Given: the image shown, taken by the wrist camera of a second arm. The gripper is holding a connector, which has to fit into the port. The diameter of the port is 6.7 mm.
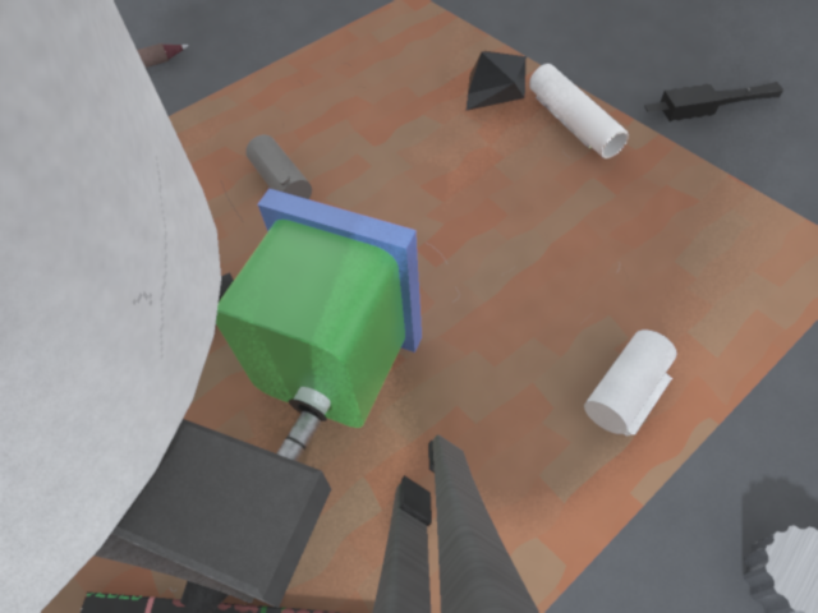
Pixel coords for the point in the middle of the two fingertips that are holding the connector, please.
(226, 572)
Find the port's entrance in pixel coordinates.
(307, 410)
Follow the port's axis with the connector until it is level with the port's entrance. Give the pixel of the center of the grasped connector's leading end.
(313, 414)
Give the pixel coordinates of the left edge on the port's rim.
(297, 404)
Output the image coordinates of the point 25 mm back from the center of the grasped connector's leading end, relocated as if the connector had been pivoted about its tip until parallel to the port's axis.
(269, 496)
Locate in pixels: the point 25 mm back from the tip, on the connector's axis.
(264, 494)
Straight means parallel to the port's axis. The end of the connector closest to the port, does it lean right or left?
It leans right.
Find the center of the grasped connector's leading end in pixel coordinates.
(313, 415)
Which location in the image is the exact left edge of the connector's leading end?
(306, 411)
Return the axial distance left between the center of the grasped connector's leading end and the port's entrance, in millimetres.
0.3
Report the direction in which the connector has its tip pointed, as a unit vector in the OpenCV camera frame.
[0.44, -0.76, 0.47]
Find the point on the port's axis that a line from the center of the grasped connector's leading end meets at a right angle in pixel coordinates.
(307, 411)
